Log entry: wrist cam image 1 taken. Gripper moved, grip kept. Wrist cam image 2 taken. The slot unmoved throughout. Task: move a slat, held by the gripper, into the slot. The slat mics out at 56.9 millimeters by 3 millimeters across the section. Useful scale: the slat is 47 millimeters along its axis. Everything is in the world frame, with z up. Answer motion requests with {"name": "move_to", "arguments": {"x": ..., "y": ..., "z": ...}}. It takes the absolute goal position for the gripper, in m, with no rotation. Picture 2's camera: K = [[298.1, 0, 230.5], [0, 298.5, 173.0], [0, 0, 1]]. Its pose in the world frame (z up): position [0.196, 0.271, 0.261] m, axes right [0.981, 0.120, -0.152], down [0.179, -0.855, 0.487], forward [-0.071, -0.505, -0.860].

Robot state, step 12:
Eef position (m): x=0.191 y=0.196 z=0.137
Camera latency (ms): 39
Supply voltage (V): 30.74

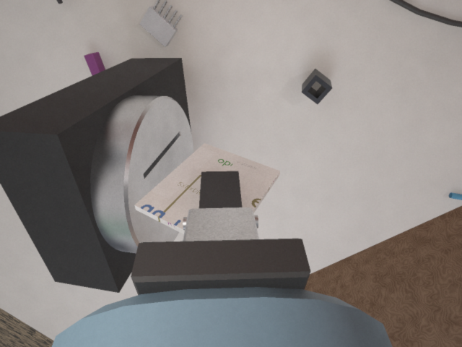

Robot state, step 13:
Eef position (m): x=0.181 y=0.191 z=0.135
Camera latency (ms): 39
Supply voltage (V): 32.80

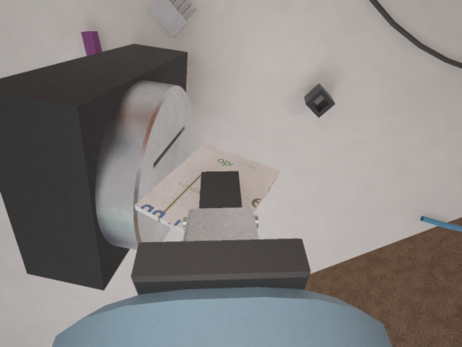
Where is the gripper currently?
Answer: x=0.181 y=0.191 z=0.135

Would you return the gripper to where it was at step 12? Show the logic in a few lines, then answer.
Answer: Now at x=0.181 y=0.191 z=0.135
Move by x=0.010 y=0.005 z=0.002
x: 0.181 + 0.010 = 0.191
y: 0.191 + 0.005 = 0.196
z: 0.135 + 0.002 = 0.137
=> {"name": "move_to", "arguments": {"x": 0.191, "y": 0.196, "z": 0.137}}

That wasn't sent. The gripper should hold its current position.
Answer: {"name": "move_to", "arguments": {"x": 0.181, "y": 0.191, "z": 0.135}}

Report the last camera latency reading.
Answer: 39 ms
